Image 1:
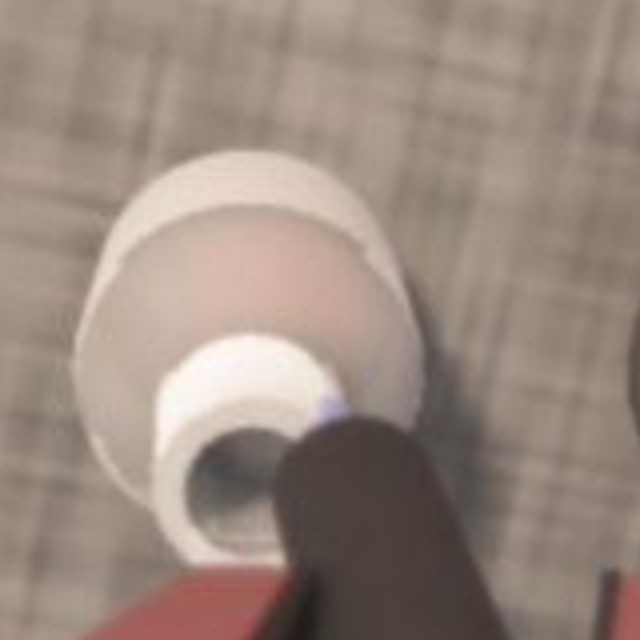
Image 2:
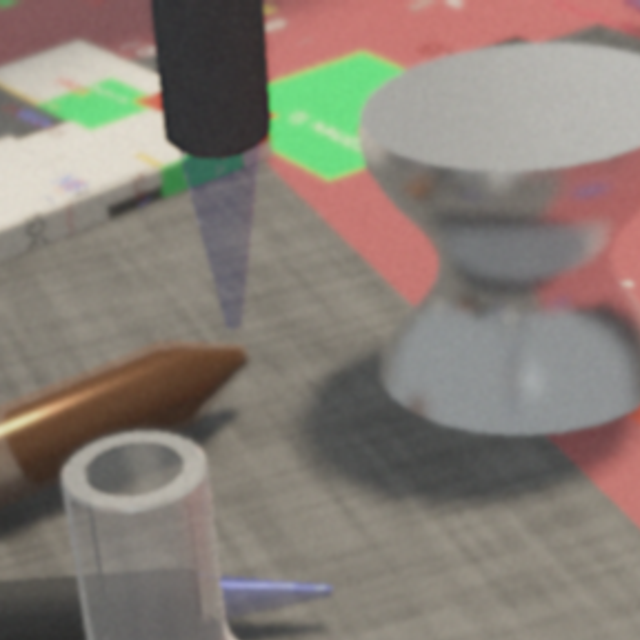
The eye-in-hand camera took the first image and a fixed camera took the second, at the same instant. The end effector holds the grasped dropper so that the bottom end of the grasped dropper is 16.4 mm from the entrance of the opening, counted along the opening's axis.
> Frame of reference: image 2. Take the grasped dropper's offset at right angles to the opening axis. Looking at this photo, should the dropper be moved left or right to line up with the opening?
It should be moved left.

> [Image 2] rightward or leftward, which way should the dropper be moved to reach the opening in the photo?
leftward

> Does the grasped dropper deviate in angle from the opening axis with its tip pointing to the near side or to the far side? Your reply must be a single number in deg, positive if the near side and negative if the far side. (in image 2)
-3

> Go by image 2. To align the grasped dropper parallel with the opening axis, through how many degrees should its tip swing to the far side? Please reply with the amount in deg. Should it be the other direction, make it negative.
-3
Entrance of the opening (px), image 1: [252, 492]
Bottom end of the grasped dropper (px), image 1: [325, 405]
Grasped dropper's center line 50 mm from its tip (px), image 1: [399, 629]
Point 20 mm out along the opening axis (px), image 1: [253, 566]
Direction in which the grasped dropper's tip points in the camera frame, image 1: [-0.23, -0.25, 0.94]
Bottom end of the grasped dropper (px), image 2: [234, 325]
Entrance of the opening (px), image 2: [133, 468]
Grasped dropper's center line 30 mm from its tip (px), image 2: [212, 68]
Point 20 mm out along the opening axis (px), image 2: [111, 313]
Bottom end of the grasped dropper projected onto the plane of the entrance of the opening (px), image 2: [247, 452]
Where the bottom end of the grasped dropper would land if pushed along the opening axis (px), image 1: [319, 357]
